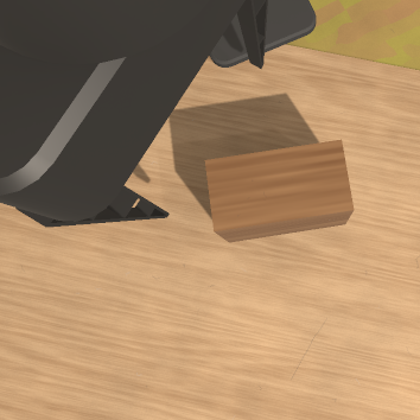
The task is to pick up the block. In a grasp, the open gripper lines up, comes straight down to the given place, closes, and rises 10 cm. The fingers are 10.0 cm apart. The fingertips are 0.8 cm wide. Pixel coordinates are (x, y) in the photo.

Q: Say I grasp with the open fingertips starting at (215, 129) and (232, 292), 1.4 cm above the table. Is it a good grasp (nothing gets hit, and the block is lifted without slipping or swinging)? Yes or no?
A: Yes
